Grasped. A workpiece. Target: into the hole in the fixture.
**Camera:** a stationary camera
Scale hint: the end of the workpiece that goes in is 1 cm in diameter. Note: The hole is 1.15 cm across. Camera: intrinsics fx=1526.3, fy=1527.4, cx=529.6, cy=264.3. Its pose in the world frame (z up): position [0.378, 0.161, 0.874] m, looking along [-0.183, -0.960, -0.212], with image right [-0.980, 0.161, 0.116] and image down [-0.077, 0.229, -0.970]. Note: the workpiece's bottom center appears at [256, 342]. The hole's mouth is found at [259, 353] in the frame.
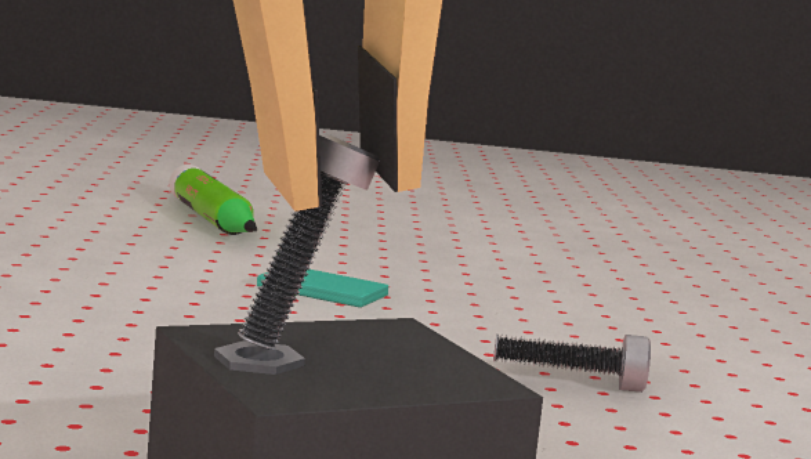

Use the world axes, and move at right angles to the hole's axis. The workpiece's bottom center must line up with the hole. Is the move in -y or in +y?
+y
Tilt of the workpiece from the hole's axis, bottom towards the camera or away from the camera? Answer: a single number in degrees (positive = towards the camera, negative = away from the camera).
+7
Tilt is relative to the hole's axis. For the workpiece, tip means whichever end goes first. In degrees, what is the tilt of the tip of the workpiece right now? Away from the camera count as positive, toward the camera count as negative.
-7°
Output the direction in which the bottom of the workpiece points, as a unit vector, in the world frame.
[0.32, 0.12, -0.94]
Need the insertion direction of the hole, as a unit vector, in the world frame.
[0.00, 0.00, -1.00]
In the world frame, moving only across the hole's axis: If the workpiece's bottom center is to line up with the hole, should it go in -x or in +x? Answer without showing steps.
-x
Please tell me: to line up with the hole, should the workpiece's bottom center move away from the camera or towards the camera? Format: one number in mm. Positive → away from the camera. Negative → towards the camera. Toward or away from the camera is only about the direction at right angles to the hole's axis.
-3
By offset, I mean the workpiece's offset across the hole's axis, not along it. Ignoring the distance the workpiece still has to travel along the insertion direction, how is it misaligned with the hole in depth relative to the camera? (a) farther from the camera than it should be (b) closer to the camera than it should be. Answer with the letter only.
a
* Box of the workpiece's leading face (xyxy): [237, 333, 274, 350]
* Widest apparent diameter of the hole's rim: 49 px
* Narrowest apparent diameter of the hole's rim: 14 px
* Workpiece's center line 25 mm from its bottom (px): [298, 246]
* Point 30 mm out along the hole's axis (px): [269, 229]
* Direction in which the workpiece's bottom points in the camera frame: [-0.41, 0.91, 0.03]
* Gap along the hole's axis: 2 mm
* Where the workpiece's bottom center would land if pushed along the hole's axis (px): [255, 349]
